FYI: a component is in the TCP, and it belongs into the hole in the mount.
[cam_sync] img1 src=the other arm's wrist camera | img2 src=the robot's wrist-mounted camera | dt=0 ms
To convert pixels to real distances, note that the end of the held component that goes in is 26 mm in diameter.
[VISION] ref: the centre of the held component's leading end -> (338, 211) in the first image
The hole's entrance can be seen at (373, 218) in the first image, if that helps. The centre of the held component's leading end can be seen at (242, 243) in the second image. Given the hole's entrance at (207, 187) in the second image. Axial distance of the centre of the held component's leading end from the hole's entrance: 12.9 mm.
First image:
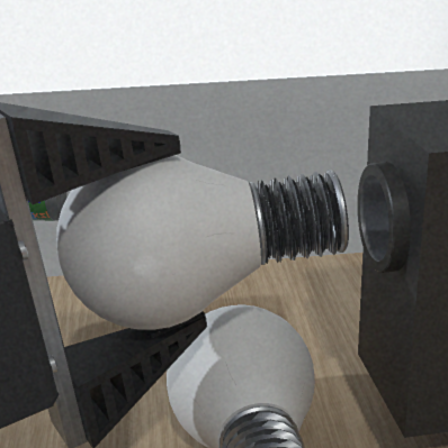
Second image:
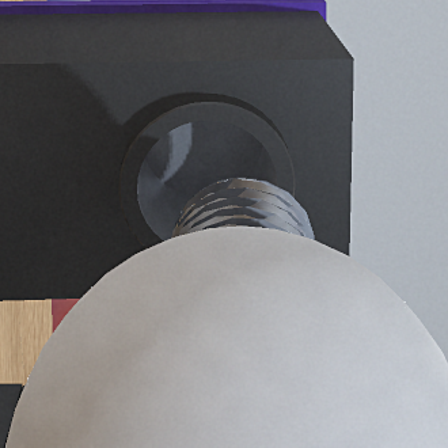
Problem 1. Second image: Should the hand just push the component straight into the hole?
No. Tilt the component's rear end 4.4° right and 2.9° to the far side, pivoting on its leading end. Shift the component 5.1 mm left and 5.5 mm to the near side. Then guide it straight in.
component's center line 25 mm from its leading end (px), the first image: (256, 223)
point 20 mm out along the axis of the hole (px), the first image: (311, 224)
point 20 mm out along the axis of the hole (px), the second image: (212, 238)
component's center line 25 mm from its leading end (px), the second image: (242, 318)
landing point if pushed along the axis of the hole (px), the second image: (237, 210)
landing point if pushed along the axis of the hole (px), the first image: (380, 207)

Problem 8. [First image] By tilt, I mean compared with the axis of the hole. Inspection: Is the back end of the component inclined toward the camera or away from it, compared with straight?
The back end is inclined 4.1° away from the camera.
